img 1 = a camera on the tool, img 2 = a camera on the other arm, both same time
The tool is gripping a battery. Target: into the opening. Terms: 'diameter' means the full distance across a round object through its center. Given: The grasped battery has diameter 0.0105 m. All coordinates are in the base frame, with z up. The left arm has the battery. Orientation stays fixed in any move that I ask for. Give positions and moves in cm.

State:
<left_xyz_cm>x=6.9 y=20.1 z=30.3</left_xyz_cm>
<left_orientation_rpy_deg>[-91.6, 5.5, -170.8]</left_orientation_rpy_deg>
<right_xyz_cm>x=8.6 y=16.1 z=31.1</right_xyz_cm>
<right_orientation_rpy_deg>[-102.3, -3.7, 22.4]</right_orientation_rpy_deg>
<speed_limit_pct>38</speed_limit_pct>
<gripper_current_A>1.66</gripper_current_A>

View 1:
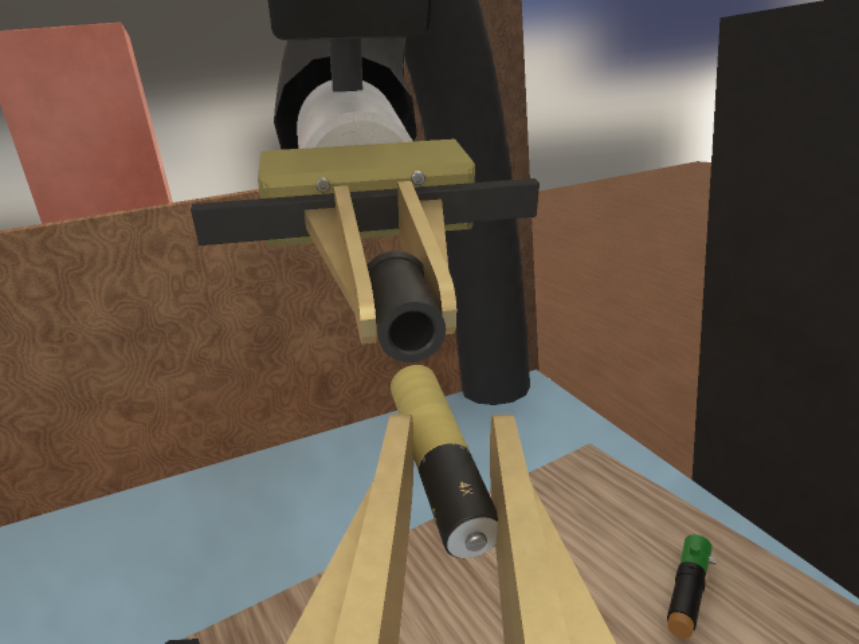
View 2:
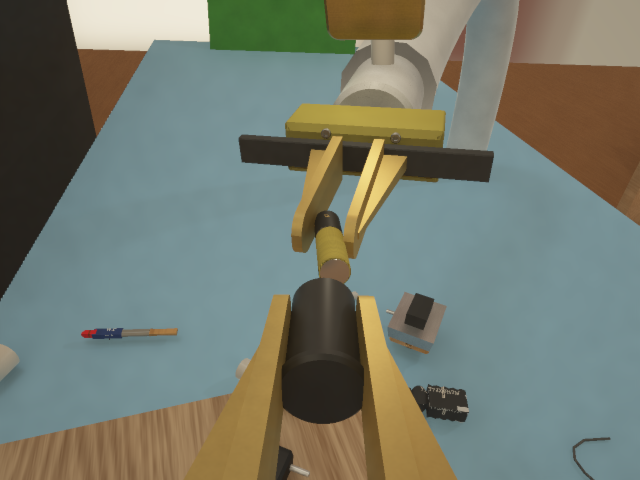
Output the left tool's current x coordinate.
6.9
